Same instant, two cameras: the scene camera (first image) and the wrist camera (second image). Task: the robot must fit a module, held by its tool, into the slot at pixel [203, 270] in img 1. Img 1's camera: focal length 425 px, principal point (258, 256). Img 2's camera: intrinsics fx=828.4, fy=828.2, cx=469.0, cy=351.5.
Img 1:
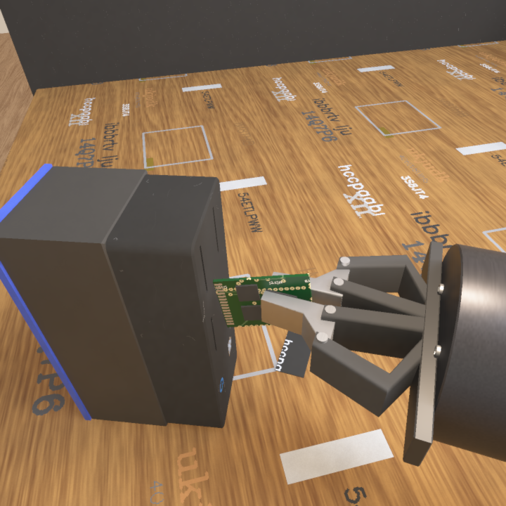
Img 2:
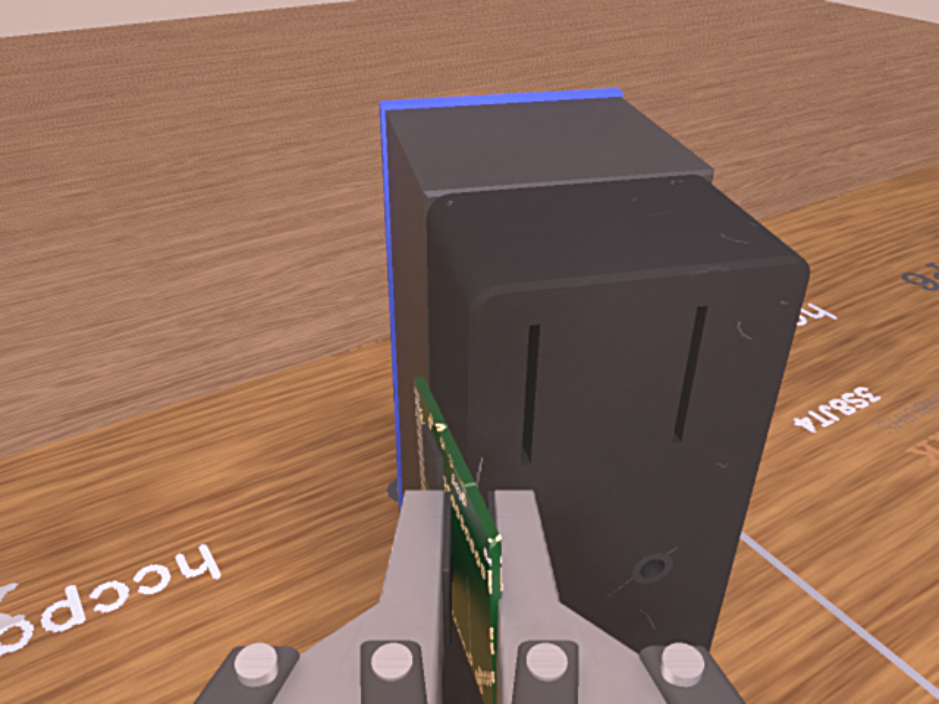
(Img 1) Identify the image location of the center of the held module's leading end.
(220, 304)

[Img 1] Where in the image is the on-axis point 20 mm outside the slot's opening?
(241, 272)

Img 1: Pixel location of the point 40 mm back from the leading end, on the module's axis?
(304, 300)

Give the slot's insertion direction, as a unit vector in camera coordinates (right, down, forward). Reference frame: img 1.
[-0.99, -0.06, 0.10]

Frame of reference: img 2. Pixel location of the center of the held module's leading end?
(423, 459)

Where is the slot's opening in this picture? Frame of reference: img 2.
(529, 398)

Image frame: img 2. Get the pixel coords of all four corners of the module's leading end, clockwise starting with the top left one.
(413, 376), (422, 375), (433, 533), (424, 535)

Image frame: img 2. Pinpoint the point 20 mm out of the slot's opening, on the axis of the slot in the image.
(562, 466)

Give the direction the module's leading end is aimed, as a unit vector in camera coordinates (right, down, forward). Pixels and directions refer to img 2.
[-0.26, -0.42, 0.87]

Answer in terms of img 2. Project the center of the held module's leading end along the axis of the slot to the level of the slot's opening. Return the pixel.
(411, 414)

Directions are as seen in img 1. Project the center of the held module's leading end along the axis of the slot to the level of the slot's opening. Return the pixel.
(193, 302)

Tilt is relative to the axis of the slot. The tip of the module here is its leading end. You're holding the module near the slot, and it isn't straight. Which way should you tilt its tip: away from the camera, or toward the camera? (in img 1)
toward

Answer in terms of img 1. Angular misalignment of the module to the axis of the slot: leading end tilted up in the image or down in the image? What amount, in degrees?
down, 7 degrees

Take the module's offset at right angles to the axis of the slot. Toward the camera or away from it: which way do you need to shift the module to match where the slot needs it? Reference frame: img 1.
Away

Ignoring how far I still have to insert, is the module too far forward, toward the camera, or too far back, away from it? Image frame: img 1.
It's too far forward.
